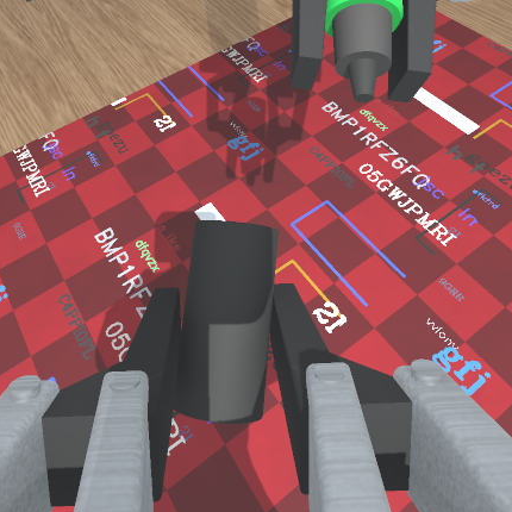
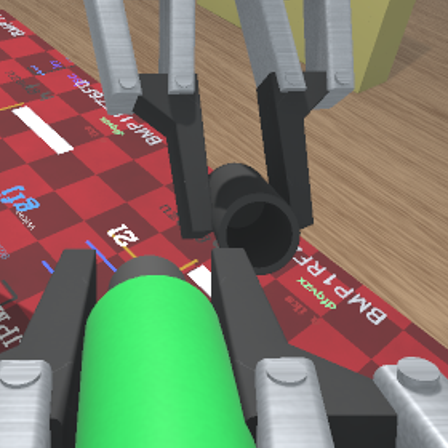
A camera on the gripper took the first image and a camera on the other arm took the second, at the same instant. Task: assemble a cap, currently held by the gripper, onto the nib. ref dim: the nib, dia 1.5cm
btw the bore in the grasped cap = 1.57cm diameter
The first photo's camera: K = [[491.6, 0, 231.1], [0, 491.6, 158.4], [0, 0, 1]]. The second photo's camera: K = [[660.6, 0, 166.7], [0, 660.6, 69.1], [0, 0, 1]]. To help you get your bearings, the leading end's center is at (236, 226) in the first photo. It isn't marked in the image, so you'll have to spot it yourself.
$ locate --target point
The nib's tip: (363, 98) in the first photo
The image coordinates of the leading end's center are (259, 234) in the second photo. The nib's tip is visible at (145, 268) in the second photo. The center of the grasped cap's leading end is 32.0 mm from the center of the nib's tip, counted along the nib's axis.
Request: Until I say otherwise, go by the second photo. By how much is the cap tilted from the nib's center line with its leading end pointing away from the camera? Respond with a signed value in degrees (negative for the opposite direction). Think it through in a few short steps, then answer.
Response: Leading end at (259, 234)
30 mm back along its center line: (239, 203)
If it were straight, that would be at (235, 190)
The difference has a component of 12.9 px farther from the camera
At about 3.38 px/mm, that's 12.9 / 3.38 = 3.8 mm
Its rear end leans asin(3.8 / 30) = 7° that way, so its leading end points closer to the camera
Answer: -7
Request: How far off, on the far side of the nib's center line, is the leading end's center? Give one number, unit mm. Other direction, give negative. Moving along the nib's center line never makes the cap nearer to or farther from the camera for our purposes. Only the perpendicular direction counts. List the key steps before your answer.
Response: The second photo: leading end at (259, 234), nib at (145, 268)
The first photo: leading end at (236, 226), nib at (363, 98)
Let g be the gap along the axis, d the offset away from the second photo's camera, and s the offset to the right in the second photo
s ≈ 24.4 mm
In the second photo it looks 4.5 mm out along the axis: 0.44 g - 0.87 d + 0.2 s = 4.5
In the first photo it looks 28.2 mm out along the axis: 0.88 g + 0.39 d - 0.26 s = 28.2
Solving: g = 31.9 mm, d = 16.6 mm
Answer: 16.6
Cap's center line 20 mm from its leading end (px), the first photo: (227, 315)
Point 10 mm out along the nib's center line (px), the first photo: (364, 136)
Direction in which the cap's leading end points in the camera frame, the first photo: [0.11, -0.97, 0.24]
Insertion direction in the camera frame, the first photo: [0.07, -0.93, 0.36]
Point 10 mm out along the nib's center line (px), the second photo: (142, 245)
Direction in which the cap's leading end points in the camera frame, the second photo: [0.05, 0.04, -1.00]
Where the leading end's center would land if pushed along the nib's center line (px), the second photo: (296, 304)
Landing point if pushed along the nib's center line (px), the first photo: (245, 104)
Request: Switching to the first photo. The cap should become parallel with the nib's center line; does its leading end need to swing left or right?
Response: Left
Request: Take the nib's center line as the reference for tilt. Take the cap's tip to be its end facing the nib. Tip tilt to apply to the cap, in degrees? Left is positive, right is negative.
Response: +3°
